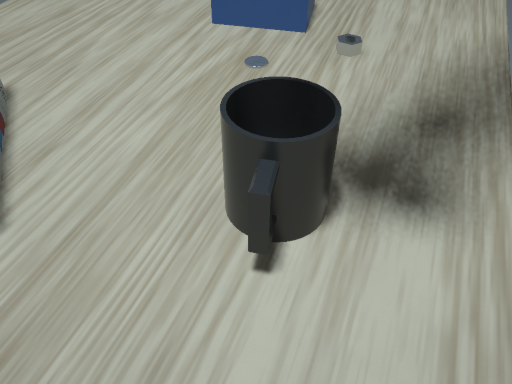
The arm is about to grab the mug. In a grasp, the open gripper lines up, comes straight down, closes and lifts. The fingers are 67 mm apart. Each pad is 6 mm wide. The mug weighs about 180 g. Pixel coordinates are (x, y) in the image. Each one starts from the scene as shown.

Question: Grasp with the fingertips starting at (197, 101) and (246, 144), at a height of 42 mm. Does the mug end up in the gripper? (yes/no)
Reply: yes

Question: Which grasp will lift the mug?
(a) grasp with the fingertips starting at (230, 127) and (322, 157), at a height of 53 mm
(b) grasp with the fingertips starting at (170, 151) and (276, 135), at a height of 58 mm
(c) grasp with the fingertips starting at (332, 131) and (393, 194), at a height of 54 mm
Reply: (b)

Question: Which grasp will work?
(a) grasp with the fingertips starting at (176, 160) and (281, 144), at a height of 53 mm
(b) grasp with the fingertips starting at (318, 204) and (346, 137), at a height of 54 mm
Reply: (a)

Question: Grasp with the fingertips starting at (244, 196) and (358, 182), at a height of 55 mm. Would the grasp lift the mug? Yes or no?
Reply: Yes

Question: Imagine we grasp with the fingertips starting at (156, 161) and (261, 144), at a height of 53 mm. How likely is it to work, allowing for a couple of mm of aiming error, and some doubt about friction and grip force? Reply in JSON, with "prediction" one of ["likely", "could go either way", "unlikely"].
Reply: {"prediction": "likely"}

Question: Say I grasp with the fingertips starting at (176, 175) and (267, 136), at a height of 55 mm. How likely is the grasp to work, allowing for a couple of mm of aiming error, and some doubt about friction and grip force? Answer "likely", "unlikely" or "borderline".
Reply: likely
